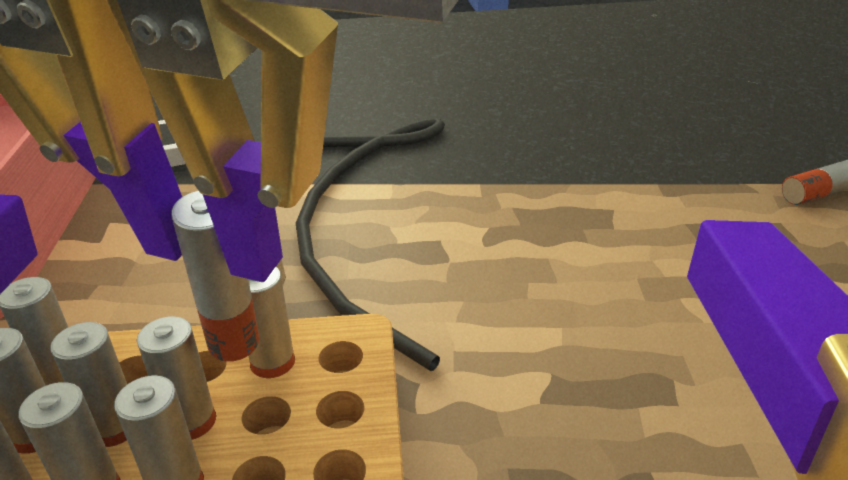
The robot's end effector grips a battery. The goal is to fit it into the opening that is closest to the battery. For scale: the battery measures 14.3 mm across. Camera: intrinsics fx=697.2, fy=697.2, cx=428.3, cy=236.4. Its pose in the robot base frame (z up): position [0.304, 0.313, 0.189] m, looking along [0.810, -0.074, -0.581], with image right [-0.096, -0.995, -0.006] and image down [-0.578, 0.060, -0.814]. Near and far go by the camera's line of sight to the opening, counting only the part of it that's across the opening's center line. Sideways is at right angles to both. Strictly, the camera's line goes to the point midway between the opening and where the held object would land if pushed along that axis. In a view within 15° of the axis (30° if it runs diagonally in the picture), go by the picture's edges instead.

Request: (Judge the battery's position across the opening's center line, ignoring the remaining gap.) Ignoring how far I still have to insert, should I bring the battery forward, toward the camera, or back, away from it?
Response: I should bring it forward.
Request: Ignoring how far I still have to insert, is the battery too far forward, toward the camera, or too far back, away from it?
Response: It's too far back.
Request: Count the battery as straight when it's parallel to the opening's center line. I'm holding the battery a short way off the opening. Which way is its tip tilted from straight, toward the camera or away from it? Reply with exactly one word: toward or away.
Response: away
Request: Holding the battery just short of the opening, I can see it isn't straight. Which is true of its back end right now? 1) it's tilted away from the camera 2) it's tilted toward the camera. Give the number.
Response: 2
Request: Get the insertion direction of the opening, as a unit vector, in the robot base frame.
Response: [0.00, 0.00, -1.00]
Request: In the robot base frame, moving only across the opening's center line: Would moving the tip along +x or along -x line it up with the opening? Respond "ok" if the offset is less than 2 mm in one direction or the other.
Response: -x
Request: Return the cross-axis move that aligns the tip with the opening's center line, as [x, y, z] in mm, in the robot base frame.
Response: [-2.9, -5.4, 0.0]
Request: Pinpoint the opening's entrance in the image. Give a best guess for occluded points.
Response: [266, 414]
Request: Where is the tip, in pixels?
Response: [233, 341]
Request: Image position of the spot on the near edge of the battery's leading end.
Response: [237, 361]
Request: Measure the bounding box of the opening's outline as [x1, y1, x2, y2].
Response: [241, 396, 290, 434]
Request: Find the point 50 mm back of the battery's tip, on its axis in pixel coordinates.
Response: [202, 208]
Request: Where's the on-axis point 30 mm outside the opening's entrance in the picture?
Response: [251, 343]
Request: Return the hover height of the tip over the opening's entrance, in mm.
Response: 28.3 mm
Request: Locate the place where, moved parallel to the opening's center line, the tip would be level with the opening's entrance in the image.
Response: [249, 408]
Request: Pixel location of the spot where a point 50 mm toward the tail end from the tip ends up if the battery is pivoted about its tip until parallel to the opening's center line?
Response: [198, 190]
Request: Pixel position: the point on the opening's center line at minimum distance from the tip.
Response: [252, 347]
